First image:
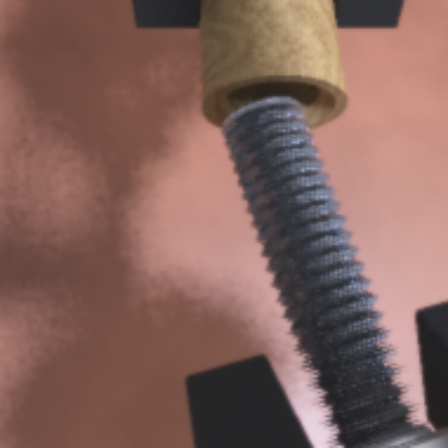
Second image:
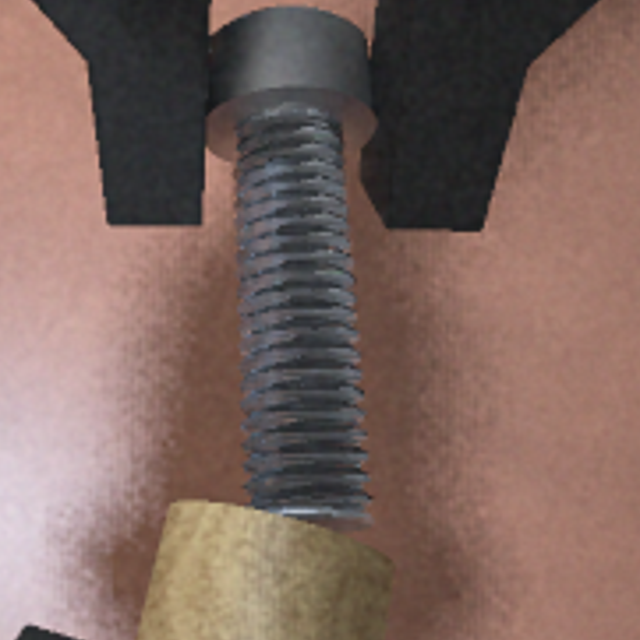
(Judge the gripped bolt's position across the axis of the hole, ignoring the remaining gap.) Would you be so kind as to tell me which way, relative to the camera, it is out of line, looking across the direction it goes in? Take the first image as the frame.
Toward the camera

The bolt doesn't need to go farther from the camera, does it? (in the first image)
Yes, it does.

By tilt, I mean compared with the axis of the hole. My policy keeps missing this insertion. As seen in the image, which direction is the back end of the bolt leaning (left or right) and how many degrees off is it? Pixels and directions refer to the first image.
Right, 14.5 degrees

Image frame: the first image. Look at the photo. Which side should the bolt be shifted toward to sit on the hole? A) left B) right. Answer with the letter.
B

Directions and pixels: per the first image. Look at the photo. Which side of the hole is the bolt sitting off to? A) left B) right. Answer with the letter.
A

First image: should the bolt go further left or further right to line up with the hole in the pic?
further right
